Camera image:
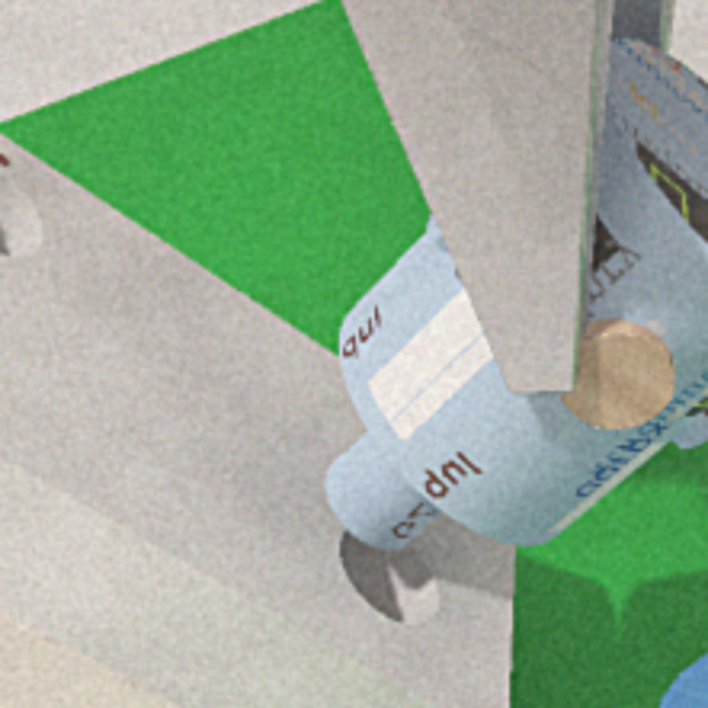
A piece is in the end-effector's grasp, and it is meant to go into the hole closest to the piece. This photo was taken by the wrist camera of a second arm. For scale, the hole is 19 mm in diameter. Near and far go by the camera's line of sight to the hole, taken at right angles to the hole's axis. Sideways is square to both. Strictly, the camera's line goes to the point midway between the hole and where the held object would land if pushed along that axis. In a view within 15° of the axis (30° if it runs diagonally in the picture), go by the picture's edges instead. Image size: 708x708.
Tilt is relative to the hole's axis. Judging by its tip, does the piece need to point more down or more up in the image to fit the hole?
down
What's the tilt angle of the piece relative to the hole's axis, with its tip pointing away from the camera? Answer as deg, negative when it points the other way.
-1
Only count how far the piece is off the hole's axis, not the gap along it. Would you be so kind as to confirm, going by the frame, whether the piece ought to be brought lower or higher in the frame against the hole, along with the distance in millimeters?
Lower, 9.8 mm
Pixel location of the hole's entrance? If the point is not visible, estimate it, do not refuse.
(389, 574)
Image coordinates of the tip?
(366, 507)
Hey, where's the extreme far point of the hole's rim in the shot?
(413, 549)
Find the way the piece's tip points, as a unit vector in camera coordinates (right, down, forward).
[-0.66, 0.50, 0.56]
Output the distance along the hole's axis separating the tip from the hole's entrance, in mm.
2.4
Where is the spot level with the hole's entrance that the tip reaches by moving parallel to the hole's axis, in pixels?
(357, 516)
